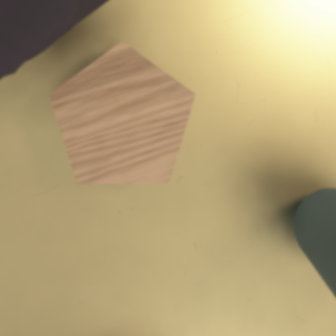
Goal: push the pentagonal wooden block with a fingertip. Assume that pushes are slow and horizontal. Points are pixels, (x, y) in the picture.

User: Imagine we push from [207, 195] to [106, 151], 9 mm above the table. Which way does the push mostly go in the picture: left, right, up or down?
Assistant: left

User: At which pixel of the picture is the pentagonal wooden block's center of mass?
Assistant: [122, 115]

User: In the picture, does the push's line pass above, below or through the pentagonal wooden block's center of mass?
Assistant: Below it

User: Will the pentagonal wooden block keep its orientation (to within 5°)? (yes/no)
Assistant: no
